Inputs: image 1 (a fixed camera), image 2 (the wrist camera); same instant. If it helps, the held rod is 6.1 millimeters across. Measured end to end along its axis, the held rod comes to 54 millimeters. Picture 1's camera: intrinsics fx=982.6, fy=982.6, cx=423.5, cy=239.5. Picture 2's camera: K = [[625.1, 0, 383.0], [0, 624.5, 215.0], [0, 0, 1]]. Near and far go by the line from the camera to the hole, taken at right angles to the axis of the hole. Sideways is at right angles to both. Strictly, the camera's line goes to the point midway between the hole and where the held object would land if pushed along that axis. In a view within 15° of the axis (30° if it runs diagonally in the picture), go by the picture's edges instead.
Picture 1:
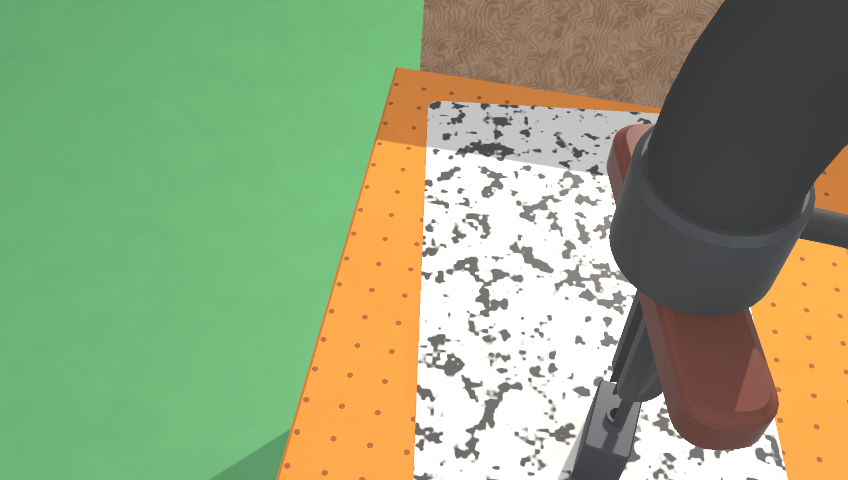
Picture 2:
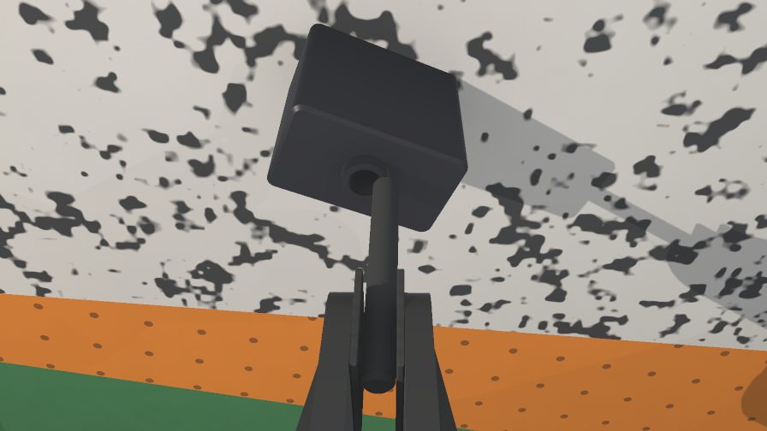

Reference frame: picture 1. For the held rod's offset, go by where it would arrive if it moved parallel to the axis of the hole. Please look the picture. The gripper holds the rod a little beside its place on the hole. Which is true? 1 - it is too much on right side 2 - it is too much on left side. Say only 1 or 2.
1

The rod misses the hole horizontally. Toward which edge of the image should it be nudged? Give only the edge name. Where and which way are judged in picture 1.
left

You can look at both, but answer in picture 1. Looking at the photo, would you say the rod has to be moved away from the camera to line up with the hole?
Yes
